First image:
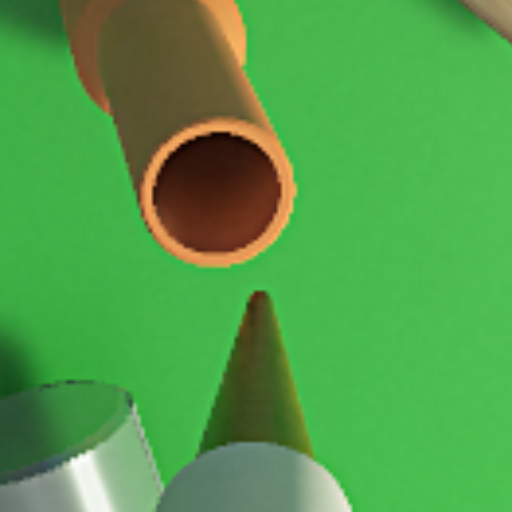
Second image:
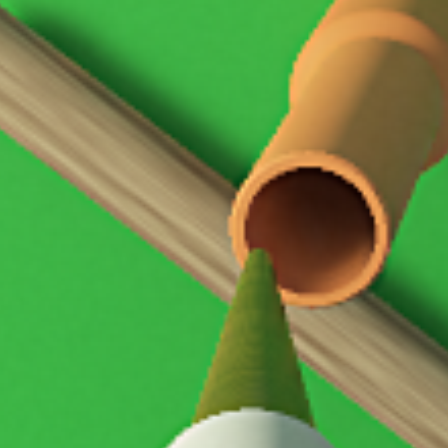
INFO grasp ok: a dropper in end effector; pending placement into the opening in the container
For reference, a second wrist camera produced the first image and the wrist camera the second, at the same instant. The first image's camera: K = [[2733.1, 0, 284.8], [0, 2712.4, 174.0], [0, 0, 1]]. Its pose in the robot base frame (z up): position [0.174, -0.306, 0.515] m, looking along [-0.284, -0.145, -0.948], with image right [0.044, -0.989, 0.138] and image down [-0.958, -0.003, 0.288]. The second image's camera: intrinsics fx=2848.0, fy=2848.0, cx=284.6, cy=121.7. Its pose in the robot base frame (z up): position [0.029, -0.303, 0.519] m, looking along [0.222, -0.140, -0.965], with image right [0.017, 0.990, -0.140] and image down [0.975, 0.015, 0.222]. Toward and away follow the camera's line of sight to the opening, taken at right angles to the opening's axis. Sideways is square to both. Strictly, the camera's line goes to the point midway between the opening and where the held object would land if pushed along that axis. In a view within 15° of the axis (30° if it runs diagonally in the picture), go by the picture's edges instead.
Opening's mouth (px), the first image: [217, 193]
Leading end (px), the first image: [260, 302]
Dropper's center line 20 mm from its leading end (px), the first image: [257, 375]
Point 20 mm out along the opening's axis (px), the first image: [242, 259]
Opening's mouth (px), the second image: [310, 231]
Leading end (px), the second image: [258, 261]
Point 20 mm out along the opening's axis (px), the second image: [279, 292]
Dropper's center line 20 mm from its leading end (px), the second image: [256, 338]
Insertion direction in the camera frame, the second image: [0.14, -0.22, 0.96]
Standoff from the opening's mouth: 22.1 mm
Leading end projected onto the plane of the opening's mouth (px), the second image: [294, 196]
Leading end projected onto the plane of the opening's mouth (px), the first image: [230, 226]

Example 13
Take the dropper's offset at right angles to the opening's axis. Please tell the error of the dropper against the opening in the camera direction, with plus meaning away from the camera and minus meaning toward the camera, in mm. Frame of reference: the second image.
-2.3 mm

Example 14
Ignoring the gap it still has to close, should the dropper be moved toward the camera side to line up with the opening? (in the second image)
No

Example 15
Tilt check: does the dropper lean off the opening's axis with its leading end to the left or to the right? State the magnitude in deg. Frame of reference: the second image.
8° left

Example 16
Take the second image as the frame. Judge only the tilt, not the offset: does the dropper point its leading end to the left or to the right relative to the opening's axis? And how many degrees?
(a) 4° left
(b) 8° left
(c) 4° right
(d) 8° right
b

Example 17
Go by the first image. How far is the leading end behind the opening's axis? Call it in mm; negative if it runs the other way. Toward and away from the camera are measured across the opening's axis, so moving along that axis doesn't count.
3.6

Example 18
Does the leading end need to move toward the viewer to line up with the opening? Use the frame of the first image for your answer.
Yes
